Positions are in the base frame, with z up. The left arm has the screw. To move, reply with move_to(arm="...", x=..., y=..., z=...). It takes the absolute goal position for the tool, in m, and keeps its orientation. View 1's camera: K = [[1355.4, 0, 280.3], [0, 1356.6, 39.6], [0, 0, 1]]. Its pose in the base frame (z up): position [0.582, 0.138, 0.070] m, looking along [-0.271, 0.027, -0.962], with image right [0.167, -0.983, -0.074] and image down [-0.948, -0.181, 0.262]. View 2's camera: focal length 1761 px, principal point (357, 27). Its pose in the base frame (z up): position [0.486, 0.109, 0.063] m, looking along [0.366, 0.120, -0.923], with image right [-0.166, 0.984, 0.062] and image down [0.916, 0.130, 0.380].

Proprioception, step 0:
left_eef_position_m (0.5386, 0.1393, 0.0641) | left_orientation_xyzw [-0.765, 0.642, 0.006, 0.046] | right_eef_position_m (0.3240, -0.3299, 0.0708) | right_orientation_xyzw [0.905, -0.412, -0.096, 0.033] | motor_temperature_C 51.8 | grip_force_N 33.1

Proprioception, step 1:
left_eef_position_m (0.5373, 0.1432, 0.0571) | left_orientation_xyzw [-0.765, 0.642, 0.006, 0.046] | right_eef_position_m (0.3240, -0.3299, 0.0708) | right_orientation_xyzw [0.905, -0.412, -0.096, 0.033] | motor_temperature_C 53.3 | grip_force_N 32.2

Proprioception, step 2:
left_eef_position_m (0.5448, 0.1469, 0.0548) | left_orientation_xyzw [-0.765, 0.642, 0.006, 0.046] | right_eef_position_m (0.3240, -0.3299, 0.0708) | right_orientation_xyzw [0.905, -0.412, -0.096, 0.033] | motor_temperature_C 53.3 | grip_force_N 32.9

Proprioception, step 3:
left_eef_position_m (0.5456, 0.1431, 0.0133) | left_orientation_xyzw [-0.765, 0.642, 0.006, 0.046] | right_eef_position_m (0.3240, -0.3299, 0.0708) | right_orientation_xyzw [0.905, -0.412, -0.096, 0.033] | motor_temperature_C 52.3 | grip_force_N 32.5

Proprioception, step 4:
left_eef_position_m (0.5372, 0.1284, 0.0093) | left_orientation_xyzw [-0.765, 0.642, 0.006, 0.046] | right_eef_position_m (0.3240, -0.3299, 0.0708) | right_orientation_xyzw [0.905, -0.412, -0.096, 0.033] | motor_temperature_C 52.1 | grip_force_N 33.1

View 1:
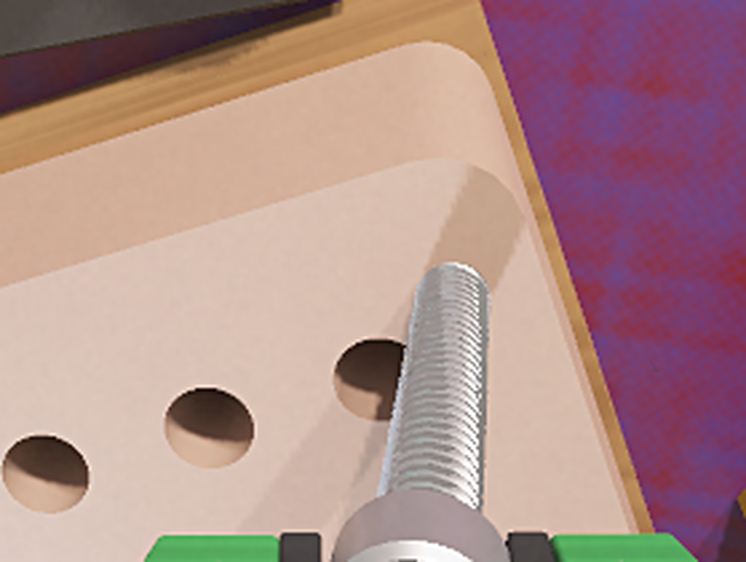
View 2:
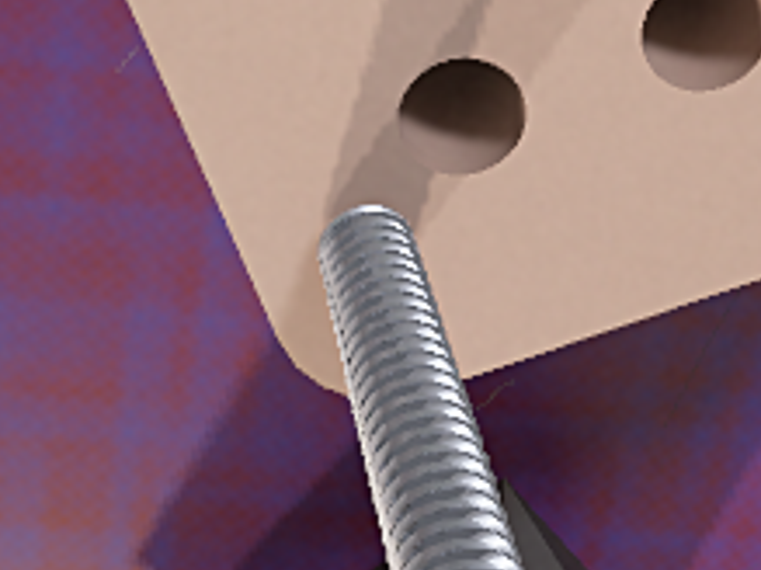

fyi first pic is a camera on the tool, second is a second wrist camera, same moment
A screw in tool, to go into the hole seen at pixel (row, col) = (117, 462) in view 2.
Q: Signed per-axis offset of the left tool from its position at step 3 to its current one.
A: (-0.0084, -0.0147, -0.0040)

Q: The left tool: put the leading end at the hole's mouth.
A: move_to(arm="left", x=0.5285, y=0.1327, z=0.0088)

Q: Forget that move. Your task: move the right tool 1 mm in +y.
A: move_to(arm="right", x=0.3240, y=-0.3289, z=0.0708)
